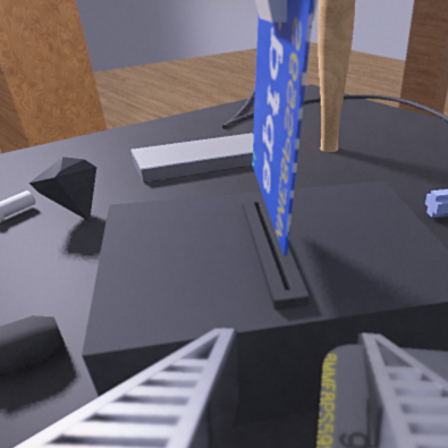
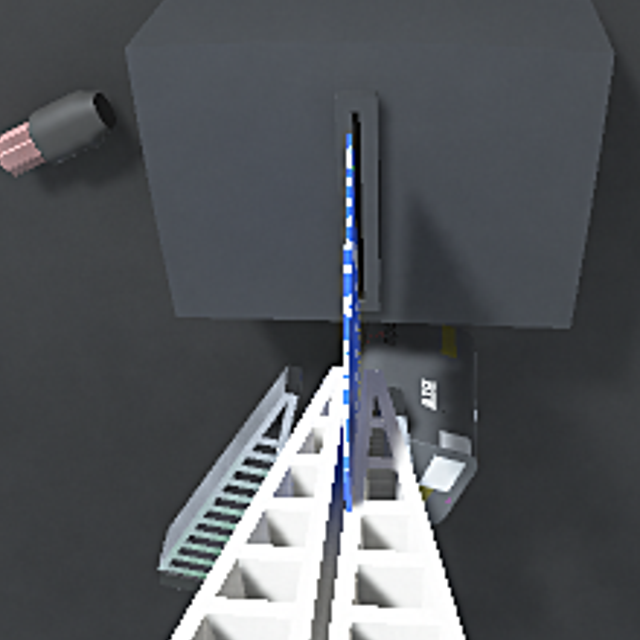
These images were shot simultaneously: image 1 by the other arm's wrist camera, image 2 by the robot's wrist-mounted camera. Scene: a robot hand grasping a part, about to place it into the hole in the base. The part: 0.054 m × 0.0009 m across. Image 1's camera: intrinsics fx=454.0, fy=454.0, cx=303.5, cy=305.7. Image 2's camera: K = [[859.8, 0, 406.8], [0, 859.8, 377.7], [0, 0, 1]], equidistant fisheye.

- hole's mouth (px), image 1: (270, 239)
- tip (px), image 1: (267, 204)
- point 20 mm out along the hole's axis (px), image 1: (268, 180)
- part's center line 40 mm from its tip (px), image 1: (276, 62)
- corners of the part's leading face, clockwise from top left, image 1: (252, 167), (255, 167), (286, 252), (282, 253)
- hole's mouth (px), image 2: (358, 212)
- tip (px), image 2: (353, 231)
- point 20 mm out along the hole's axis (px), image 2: (351, 261)
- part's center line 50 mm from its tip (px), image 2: (353, 397)
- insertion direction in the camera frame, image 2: [0.04, -0.70, 0.71]
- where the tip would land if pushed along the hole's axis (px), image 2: (357, 205)
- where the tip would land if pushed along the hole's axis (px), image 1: (268, 236)
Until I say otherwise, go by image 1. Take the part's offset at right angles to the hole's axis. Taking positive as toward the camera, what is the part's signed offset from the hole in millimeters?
-2.1 mm
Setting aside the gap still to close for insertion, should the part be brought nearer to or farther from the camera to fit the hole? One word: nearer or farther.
nearer
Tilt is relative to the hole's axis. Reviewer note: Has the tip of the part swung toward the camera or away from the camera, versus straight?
The tip has swung 3° away from the camera.
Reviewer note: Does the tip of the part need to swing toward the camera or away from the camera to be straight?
The tip needs to swing 3° toward the camera.
